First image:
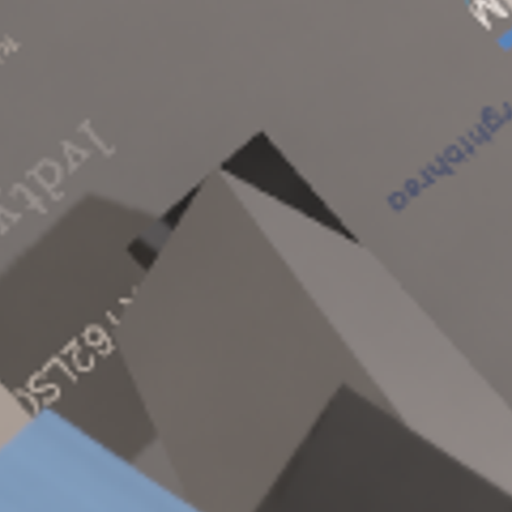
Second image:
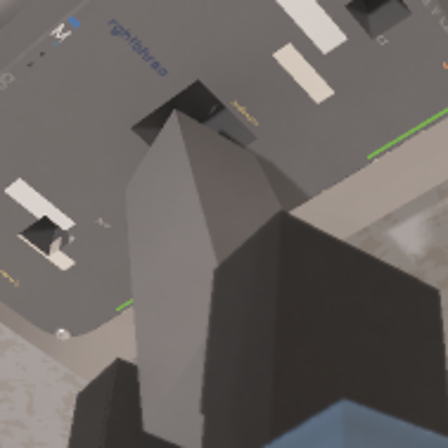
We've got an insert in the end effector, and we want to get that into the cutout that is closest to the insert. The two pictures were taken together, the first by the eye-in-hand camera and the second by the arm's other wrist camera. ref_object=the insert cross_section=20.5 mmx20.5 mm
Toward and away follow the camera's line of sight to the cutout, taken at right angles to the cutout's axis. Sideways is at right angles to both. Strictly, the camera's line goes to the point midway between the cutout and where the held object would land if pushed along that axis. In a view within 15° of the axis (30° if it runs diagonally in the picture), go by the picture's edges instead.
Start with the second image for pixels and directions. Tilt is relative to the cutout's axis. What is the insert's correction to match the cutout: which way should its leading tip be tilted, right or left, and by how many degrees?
Right, 7 degrees
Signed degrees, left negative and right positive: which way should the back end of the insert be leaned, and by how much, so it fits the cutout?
-7°
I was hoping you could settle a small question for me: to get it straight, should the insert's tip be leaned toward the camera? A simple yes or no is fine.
Yes
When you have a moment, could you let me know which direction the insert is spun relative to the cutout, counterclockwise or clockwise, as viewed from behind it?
Counterclockwise
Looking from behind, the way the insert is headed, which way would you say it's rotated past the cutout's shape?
Counterclockwise.
